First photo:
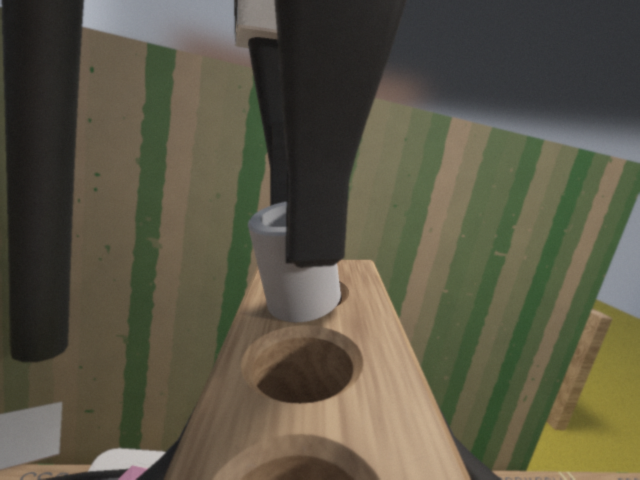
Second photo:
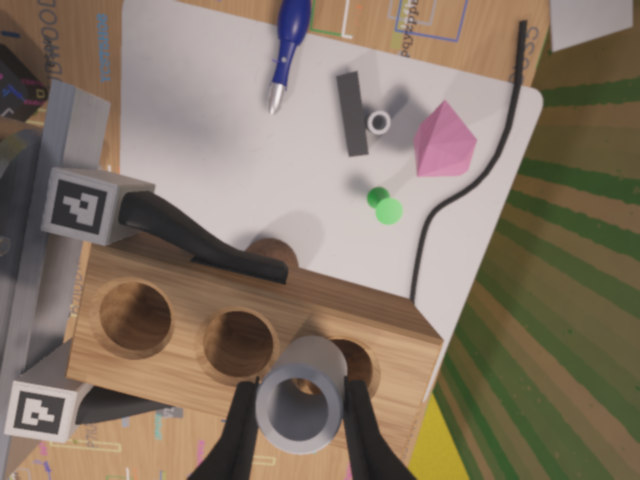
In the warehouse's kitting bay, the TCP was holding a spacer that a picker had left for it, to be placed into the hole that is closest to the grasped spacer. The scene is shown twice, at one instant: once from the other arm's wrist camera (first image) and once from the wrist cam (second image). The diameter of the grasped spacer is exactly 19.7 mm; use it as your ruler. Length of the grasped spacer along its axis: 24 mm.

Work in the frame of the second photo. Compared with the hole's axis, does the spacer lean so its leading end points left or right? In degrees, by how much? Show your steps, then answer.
Leading end at (312, 370)
20 mm back along its center line: (300, 401)
If it were straight, that would be at (311, 415)
The difference has a component of 10.1 px left
At about 4.4 px/mm, that's 10.1 / 4.4 = 2.3 mm
Its rear end leans asin(2.3 / 20) = 7° that way, so its leading end points right
=> 7 deg right

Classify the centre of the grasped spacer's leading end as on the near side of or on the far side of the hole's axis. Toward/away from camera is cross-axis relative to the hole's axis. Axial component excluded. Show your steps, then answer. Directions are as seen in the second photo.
The second photo: leading end at (312, 370), hole at (338, 375)
The first photo: leading end at (303, 297), hole at (306, 291)
Let g be the gap along the axis, d the offset away from the second photo's camera, and s the offset to the right in the second photo
s ≈ -7.5 mm
In the second photo it looks -2.0 mm out along the axis: 0.5 g + 0.87 d + 0.06 s = -2.0
In the first photo it looks -1.6 mm out along the axis: 0.9 g + 0.13 d + 0.42 s = -1.6
Solving: g = 2.2 mm, d = -3.0 mm
=> Near side

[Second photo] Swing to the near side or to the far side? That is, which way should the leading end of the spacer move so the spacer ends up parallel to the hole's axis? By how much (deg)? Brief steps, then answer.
Leading end at (312, 370)
20 mm back along its center line: (300, 401)
If it were straight, that would be at (311, 415)
The difference has a component of 13.7 px to the near side
At about 4.06 px/mm, that's 13.7 / 4.06 = 3.4 mm
Its rear end leans asin(3.4 / 20) = 10° that way, so its leading end points to the far side
=> 10 deg to the near side

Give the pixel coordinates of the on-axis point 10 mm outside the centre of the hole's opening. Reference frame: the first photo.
(306, 259)

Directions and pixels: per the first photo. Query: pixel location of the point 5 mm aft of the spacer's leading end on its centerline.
(301, 281)

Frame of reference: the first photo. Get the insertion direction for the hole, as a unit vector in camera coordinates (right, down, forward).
[0.00, 0.95, 0.30]

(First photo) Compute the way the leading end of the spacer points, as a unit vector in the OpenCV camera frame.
[0.12, 0.89, 0.45]

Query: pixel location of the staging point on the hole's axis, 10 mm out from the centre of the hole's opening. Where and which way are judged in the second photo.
(341, 395)

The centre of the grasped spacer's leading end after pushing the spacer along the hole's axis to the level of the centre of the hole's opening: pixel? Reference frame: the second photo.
(312, 366)

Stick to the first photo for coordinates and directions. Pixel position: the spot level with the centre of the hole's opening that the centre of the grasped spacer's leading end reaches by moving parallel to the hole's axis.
(303, 304)
